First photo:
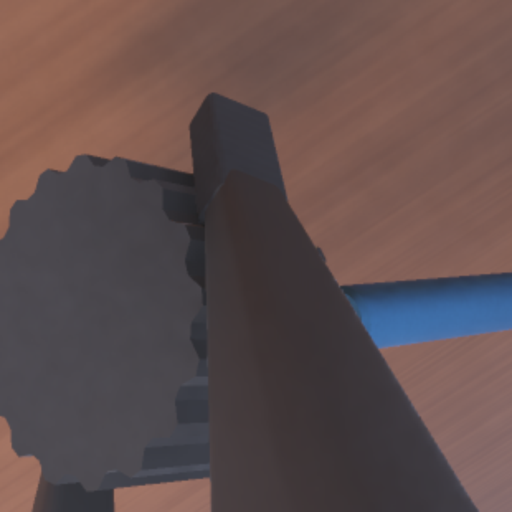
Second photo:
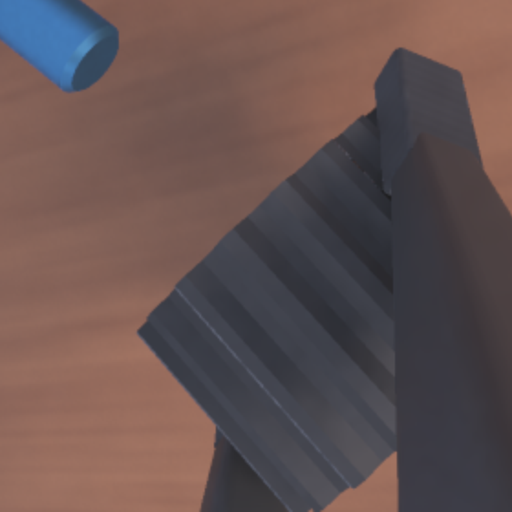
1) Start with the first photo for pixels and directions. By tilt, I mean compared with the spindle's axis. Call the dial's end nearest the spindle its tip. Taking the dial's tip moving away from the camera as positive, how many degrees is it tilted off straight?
9°
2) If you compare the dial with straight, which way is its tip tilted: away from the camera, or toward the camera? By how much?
Away from the camera, 9 degrees
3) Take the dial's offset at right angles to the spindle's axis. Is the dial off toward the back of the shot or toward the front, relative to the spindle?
Toward the front
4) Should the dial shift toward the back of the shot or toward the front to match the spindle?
Toward the back
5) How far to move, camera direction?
2.1 mm away from the camera.
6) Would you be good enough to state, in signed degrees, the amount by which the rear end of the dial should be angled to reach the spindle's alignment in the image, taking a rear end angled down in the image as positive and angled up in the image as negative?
+6°
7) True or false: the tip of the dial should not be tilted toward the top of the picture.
False
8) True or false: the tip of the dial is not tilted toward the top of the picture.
True
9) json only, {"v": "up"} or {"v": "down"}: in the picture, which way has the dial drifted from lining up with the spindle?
{"v": "up"}
